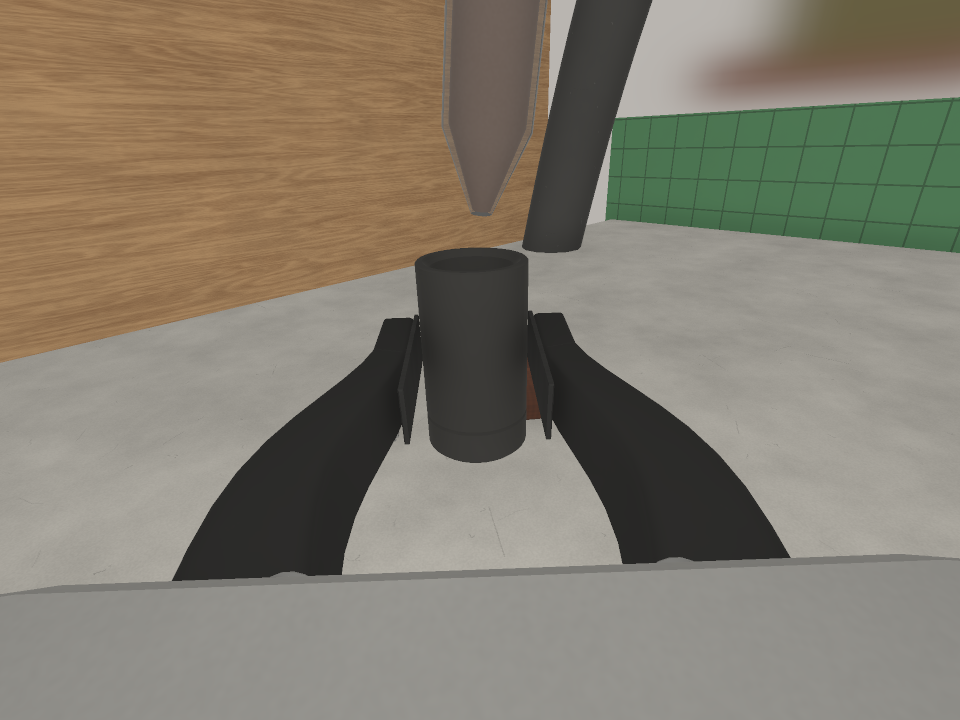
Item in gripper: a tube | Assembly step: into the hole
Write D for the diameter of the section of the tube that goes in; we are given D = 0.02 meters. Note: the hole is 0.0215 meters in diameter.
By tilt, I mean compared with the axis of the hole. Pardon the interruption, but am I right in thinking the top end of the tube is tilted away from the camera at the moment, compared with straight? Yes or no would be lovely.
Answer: No

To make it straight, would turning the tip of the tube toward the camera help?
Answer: Yes

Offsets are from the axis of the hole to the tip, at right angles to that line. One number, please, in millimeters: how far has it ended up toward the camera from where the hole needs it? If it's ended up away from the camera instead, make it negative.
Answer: +2.3 mm

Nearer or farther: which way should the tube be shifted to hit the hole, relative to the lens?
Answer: Farther

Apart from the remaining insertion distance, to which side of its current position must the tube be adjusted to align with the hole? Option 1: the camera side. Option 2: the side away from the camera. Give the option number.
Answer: 2

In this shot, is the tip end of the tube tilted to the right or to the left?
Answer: It's tilted to the left.

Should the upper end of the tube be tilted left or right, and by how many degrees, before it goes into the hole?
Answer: Left, 6 degrees

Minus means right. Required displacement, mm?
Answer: 2.7 mm

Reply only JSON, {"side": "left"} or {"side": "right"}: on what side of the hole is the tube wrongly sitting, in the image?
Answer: {"side": "right"}
